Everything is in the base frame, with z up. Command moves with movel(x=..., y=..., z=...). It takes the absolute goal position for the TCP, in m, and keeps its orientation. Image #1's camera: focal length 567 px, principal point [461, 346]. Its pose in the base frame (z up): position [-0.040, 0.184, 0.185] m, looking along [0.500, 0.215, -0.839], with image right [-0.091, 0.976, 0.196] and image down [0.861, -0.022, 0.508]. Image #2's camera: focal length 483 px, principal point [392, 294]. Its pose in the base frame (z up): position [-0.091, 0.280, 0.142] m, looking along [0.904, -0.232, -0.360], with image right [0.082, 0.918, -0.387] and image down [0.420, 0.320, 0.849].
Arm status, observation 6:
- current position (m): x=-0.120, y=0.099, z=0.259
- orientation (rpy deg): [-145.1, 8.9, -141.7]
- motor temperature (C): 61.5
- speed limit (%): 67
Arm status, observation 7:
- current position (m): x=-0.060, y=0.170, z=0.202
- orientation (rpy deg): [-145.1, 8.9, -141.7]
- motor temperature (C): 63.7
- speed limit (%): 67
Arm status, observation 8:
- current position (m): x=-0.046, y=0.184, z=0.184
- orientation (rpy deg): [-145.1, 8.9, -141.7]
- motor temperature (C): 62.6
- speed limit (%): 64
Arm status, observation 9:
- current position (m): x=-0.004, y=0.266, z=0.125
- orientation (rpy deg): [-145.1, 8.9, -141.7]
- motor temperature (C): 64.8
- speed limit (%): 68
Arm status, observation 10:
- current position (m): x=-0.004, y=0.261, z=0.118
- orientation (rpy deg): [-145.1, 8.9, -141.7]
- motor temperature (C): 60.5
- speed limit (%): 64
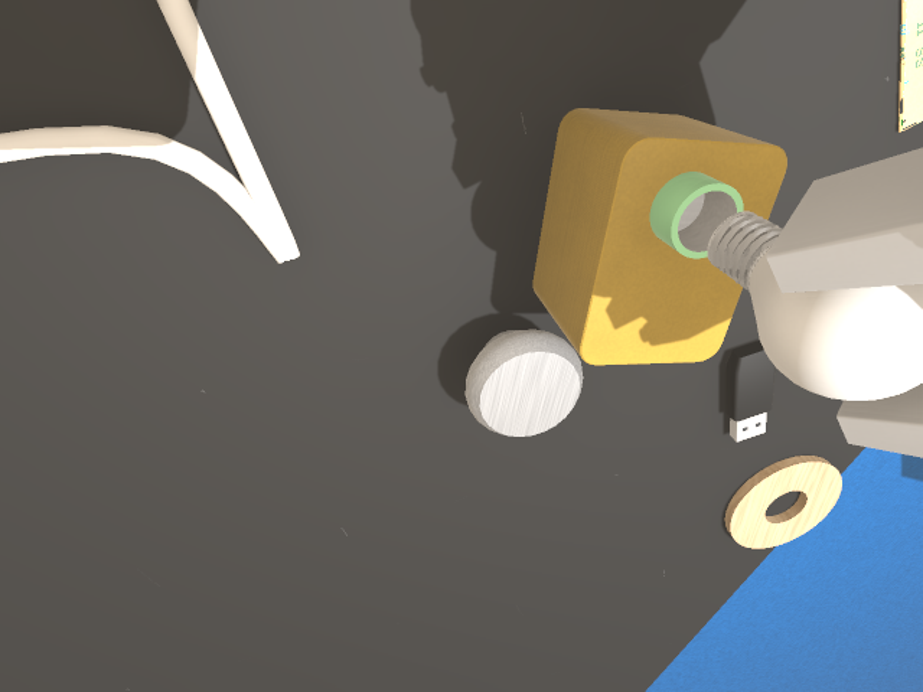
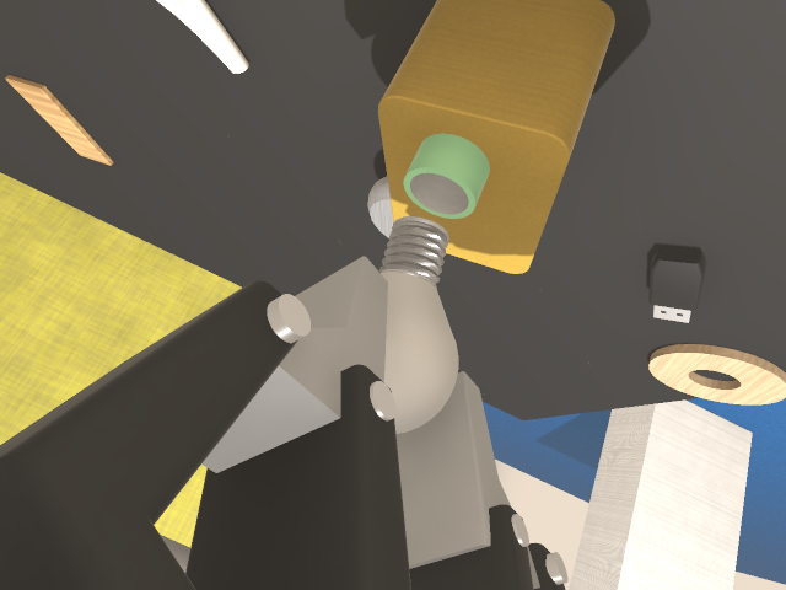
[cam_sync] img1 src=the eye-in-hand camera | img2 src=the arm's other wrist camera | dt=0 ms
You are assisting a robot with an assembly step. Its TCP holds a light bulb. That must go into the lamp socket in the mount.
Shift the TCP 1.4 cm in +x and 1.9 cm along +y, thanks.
movel(x=0.010, y=0.280, z=0.118)
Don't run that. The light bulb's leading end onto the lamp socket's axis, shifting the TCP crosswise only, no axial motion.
movel(x=-0.004, y=0.261, z=0.118)
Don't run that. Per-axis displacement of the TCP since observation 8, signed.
x=0.042, y=0.077, z=-0.066
